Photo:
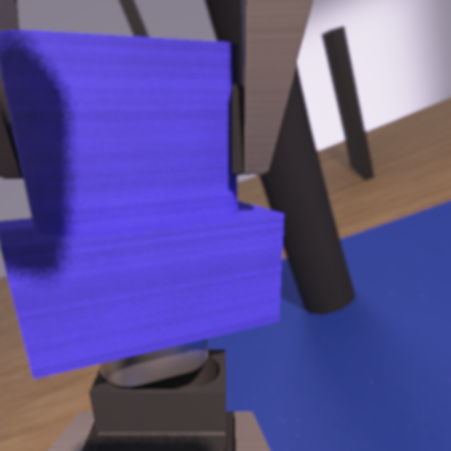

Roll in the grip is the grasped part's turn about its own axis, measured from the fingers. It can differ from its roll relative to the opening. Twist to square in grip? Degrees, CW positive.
+27°
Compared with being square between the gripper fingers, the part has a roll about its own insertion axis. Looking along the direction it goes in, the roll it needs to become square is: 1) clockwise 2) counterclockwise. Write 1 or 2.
1
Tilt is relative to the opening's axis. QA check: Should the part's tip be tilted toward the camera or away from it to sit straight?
The tip should be tilted 3° away from the camera.
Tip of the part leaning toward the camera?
Yes
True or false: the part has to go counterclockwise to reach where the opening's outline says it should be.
False.
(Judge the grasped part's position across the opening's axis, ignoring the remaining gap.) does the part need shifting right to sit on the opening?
yes
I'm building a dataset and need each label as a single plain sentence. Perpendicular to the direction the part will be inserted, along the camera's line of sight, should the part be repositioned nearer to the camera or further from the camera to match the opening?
It should be repositioned nearer to the camera.
